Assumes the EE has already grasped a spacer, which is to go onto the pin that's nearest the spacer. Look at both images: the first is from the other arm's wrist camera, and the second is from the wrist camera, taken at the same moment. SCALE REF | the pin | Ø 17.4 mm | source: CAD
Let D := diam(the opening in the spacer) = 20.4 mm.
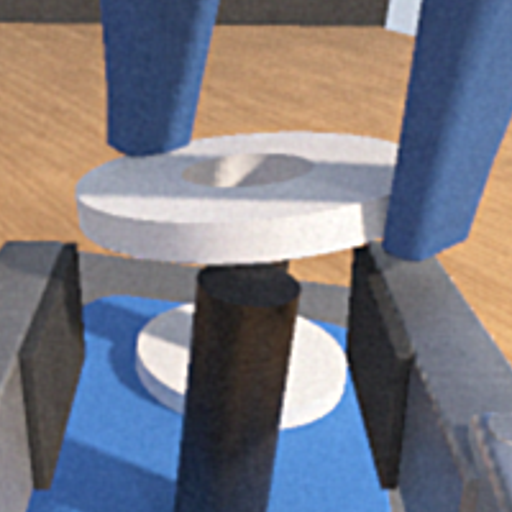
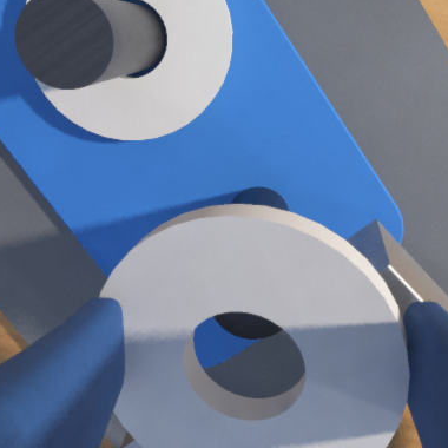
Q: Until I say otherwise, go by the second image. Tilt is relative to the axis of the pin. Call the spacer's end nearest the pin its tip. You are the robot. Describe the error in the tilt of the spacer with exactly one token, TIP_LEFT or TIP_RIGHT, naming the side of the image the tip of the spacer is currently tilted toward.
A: TIP_RIGHT

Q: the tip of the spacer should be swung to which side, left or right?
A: left

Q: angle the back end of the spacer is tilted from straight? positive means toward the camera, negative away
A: -5°

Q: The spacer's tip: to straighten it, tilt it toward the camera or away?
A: Away, by 5°.

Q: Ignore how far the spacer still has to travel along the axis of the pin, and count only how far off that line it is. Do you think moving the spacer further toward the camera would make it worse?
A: No

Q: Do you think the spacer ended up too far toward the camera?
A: No
